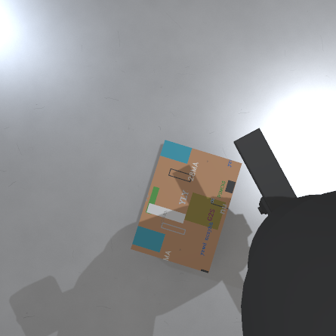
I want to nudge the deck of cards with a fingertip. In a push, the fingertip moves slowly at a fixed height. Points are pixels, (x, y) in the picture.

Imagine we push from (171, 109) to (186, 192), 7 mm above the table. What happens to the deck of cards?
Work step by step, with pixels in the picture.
In the picture, it goes mostly down.
The center of mass is at (188, 204).
The push's line passes through the center of mass.
Pushing down, through the center of mass, slides it with almost no turn.
Answer: It slides along with almost no turn.
